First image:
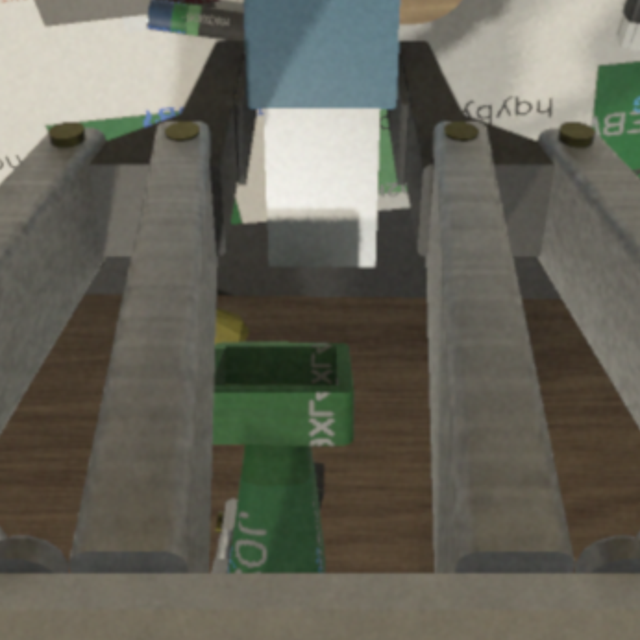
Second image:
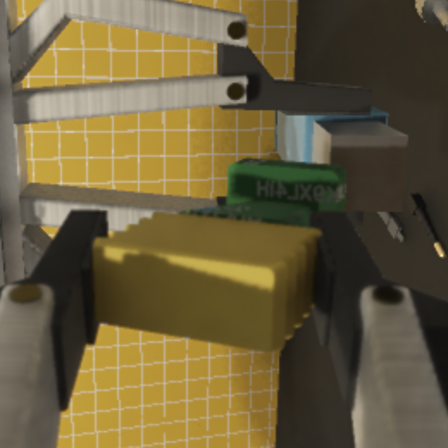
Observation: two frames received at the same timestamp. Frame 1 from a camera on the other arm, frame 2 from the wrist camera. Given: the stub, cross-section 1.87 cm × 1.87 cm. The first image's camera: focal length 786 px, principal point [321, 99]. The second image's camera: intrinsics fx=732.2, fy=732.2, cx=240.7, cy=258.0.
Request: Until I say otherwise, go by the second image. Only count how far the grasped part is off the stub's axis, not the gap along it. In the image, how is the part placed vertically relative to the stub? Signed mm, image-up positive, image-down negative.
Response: -7.1 mm
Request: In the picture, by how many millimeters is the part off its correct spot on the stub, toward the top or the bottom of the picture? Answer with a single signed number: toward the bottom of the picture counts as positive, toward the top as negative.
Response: +7.1 mm
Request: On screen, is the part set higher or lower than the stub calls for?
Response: lower
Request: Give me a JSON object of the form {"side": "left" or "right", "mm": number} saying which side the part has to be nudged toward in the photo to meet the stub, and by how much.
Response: {"side": "right", "mm": 20.0}
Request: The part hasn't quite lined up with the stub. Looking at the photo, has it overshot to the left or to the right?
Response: It has overshot to the left.
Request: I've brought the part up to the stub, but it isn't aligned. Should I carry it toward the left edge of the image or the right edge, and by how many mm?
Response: The right edge, 20.0 mm
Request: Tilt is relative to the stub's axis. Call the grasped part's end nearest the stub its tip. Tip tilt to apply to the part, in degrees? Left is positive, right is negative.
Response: +23°
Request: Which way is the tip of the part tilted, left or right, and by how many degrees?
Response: Right, 23 degrees
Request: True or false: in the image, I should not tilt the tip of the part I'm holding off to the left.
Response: False
